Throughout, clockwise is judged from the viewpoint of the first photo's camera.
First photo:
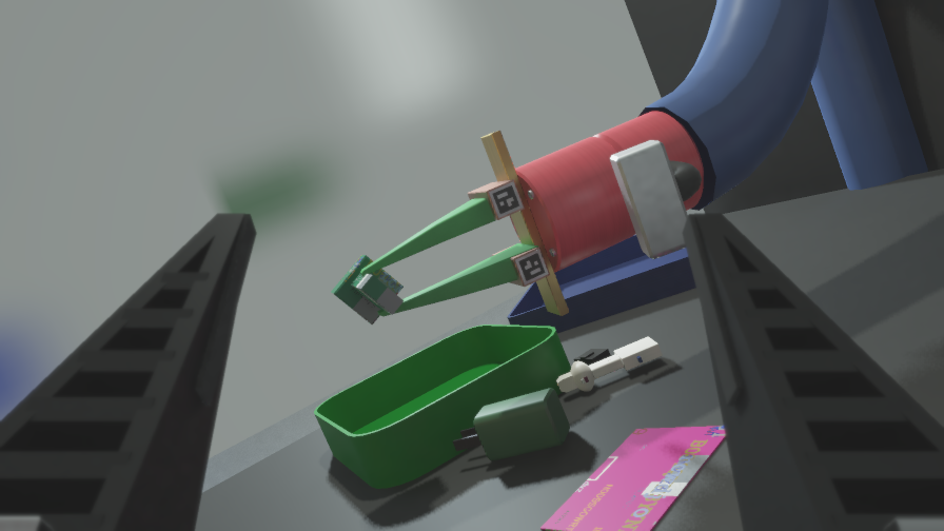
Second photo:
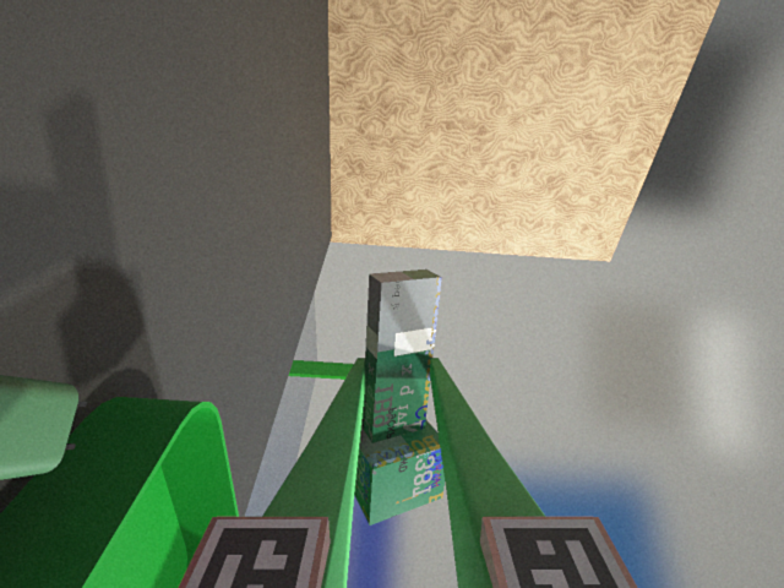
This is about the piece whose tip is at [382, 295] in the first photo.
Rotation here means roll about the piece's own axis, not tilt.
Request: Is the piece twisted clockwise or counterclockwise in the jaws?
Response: Counterclockwise

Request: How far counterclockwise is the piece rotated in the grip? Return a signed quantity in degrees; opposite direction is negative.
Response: 27
